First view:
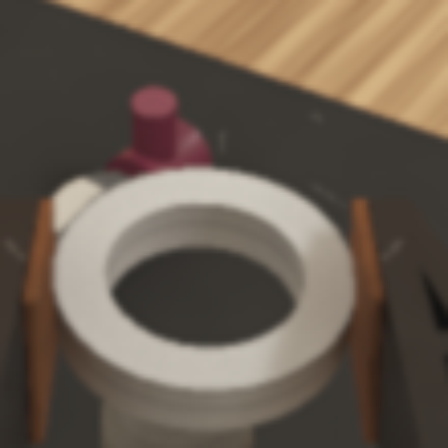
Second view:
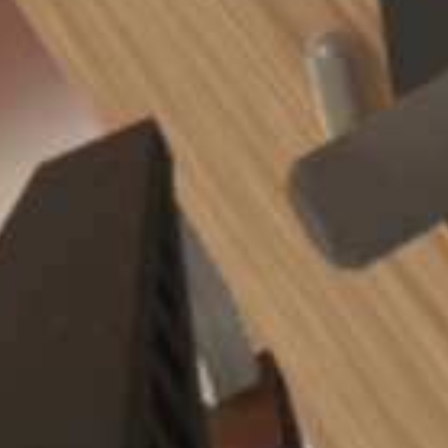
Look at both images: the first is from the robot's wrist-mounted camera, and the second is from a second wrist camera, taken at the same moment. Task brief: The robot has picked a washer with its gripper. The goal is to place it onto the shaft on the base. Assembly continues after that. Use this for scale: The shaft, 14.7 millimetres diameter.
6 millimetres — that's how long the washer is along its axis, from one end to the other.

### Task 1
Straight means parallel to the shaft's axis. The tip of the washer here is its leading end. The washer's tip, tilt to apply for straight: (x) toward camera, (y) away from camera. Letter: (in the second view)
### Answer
x
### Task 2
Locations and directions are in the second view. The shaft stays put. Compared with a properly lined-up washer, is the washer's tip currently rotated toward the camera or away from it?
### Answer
The tip is rotated 2° away from the camera.
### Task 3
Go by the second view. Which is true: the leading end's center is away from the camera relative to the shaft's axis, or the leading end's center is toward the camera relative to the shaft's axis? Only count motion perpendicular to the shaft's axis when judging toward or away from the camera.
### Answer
toward
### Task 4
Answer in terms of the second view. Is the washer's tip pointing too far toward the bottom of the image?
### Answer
Yes
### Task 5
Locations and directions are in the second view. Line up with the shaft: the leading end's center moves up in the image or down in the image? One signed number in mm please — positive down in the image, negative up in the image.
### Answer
1.4
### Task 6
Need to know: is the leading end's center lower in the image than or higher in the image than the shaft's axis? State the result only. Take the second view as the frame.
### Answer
higher
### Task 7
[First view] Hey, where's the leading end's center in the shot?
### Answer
(202, 316)
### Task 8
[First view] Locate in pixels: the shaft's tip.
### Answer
(176, 402)
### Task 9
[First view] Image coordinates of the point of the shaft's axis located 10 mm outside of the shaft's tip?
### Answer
(175, 332)
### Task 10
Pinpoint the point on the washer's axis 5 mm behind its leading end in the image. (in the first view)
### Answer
(204, 277)
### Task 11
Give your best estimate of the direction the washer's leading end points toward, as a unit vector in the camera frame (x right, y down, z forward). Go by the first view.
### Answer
[-0.05, 0.73, 0.68]
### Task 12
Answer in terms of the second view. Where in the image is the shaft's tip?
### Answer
(310, 225)
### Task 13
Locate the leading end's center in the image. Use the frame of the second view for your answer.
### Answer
(200, 275)
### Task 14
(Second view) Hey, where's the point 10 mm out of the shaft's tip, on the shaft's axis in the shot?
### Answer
(235, 269)
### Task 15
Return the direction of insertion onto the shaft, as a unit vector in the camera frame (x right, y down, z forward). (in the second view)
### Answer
[0.86, -0.50, 0.09]
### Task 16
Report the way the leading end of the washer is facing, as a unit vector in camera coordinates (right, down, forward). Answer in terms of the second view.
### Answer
[0.88, -0.46, 0.13]
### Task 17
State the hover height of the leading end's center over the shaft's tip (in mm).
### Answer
14.0 mm
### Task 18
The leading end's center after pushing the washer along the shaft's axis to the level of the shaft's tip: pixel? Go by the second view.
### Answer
(308, 212)
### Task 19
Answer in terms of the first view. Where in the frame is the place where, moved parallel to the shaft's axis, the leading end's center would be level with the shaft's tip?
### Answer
(202, 416)
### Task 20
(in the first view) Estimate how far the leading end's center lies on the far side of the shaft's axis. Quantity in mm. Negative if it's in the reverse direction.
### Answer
-1.8
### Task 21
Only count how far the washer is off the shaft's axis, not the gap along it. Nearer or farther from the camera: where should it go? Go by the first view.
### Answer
farther
